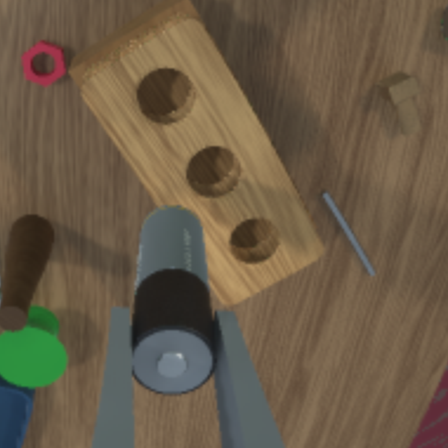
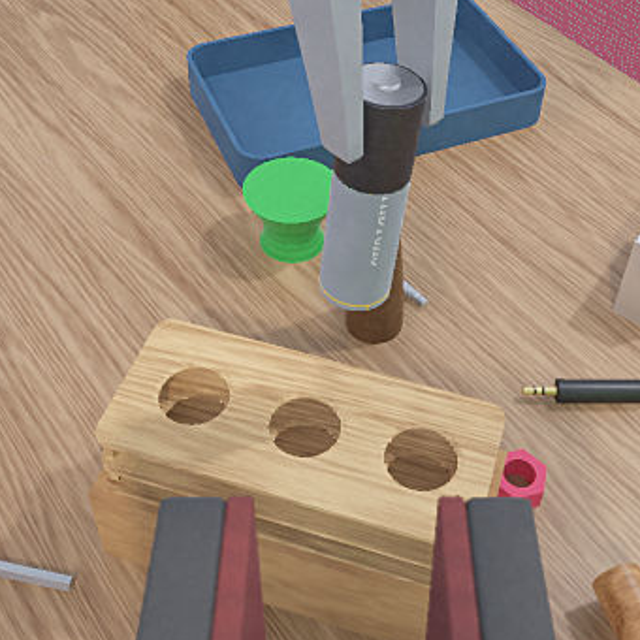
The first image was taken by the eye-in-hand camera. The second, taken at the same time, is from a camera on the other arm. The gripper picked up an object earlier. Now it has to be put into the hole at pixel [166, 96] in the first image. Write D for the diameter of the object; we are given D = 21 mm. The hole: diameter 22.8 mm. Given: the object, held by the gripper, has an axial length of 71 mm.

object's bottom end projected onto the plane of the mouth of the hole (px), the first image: (161, 182)
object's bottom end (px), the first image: (172, 232)
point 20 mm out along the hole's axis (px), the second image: (426, 418)
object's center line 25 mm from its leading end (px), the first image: (172, 269)
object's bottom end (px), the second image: (354, 286)
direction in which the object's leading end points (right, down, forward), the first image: [0.11, -0.51, 0.85]
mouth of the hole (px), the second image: (421, 457)

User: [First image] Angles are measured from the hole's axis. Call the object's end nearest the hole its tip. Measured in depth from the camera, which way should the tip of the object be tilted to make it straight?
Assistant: Toward the camera

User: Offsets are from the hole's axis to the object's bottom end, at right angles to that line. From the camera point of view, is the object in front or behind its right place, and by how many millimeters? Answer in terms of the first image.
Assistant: Behind, 33.9 mm
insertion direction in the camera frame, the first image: [0.02, -0.52, 0.86]
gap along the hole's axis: 45.7 mm
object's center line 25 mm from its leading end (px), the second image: (364, 221)
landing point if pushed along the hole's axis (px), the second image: (349, 381)

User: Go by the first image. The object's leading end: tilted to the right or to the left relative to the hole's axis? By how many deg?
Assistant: 4.9 deg right

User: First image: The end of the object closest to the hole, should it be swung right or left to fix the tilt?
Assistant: It should be swung left.

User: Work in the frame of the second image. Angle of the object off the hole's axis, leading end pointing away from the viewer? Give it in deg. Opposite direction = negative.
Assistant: -3.4

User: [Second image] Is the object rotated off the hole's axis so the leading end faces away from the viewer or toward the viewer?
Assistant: toward
